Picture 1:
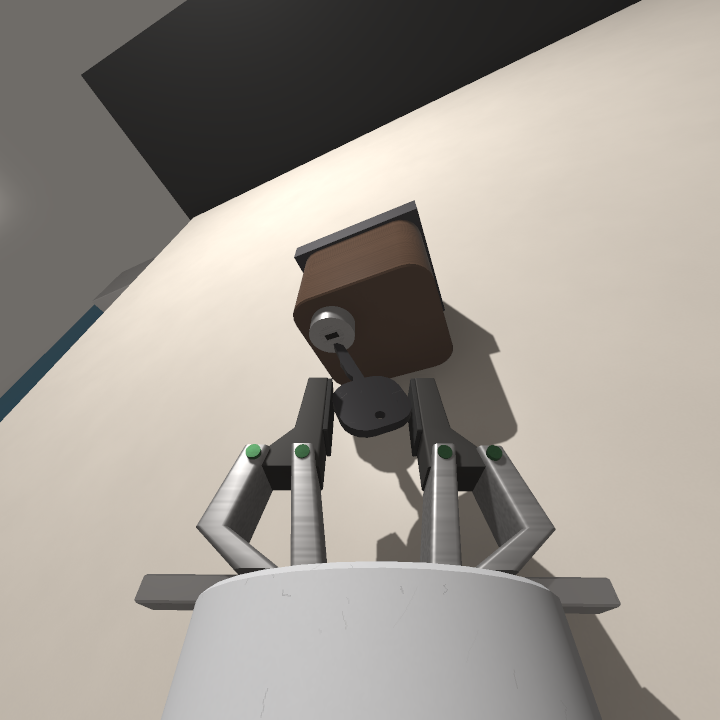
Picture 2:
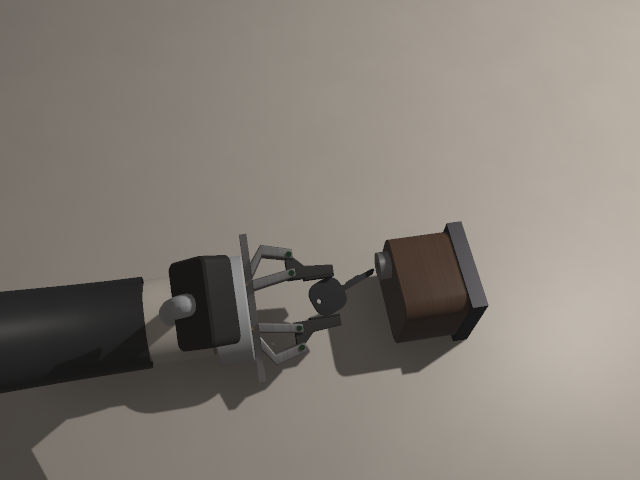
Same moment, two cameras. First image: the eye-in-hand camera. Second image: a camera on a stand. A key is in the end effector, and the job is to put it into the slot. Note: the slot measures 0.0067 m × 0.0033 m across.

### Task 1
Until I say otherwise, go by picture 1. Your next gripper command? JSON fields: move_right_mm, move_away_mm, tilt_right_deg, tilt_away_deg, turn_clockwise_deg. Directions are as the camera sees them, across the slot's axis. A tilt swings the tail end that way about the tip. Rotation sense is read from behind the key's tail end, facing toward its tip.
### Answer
{"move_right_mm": -2.2, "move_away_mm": -3.2, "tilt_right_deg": -20, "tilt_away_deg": 12, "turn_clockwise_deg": -22}
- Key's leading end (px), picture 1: (335, 345)
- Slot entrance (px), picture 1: (331, 336)
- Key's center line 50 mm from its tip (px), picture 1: (376, 412)
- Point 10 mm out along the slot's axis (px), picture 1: (330, 349)
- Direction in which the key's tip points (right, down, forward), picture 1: [-0.36, -0.53, 0.76]
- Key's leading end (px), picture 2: (373, 269)
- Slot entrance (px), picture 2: (377, 266)
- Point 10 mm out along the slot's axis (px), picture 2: (365, 267)
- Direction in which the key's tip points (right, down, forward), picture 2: [0.84, -0.47, 0.29]
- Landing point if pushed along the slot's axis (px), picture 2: (377, 268)
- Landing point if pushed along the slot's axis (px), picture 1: (336, 341)
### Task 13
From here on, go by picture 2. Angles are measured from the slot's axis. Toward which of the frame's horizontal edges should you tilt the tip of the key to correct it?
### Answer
Toward the bottom edge
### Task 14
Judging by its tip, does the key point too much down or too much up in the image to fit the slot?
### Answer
up
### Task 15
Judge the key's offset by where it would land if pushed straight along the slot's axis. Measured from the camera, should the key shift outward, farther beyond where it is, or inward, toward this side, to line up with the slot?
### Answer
Inward
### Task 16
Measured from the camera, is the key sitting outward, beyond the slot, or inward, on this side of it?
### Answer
Outward
